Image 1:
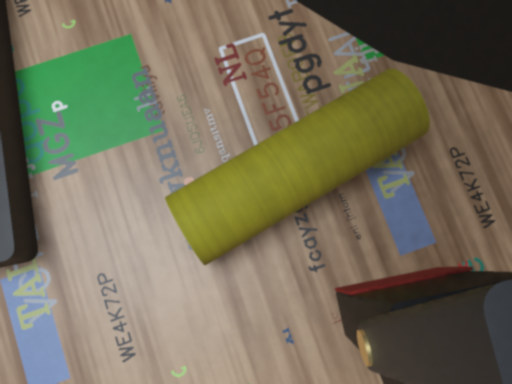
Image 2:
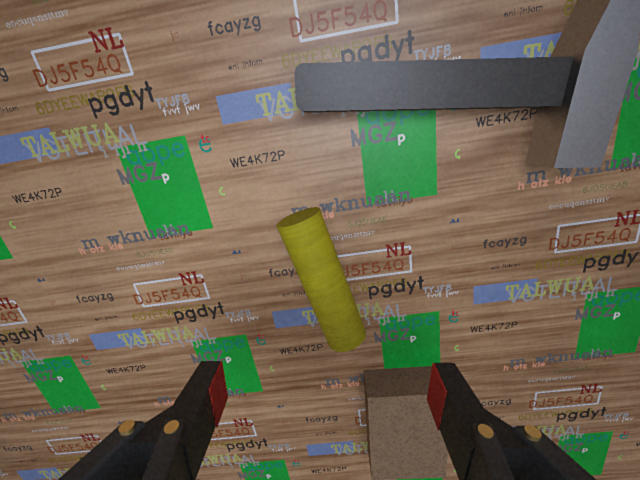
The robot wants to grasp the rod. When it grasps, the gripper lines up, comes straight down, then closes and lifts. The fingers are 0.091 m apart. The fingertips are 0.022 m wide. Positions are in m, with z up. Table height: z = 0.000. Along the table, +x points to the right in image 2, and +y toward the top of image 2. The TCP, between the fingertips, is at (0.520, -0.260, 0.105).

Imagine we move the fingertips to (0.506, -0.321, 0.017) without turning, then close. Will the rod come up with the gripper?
No
